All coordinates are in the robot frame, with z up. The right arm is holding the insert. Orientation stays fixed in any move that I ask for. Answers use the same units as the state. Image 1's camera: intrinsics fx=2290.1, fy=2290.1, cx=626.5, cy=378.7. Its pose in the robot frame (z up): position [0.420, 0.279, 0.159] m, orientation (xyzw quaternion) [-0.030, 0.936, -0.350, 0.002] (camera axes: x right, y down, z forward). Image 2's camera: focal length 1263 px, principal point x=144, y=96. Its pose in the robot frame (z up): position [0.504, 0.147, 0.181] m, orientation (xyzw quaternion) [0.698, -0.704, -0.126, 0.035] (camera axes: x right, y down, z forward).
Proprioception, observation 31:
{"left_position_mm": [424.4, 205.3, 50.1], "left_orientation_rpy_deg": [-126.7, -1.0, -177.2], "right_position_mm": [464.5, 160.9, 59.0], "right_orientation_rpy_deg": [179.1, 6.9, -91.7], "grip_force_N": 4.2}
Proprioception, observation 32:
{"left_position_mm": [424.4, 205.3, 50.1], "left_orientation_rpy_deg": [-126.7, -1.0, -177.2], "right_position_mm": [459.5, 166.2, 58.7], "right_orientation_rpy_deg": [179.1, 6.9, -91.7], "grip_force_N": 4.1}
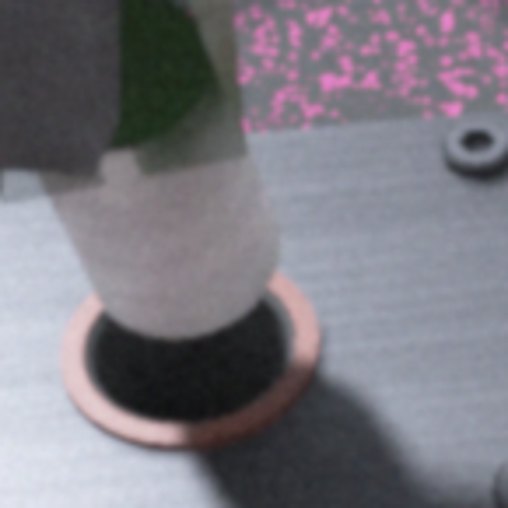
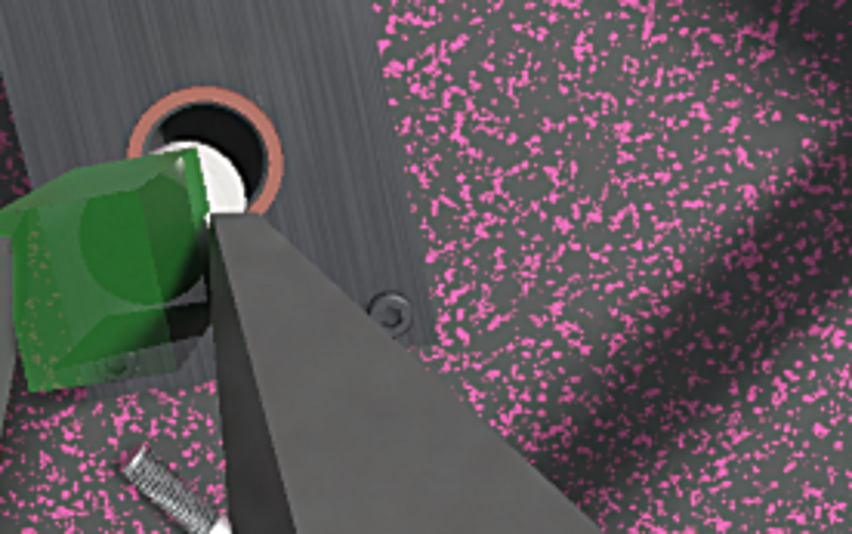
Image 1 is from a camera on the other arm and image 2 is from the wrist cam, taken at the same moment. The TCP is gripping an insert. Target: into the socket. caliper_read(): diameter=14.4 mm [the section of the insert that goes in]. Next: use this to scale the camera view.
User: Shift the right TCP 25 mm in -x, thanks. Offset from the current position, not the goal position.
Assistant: [-25.0, 0.0, 0.0]

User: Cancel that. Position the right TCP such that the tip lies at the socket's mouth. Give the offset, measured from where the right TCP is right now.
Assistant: [1.5, -1.2, -10.7]

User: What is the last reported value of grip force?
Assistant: 4.1 N
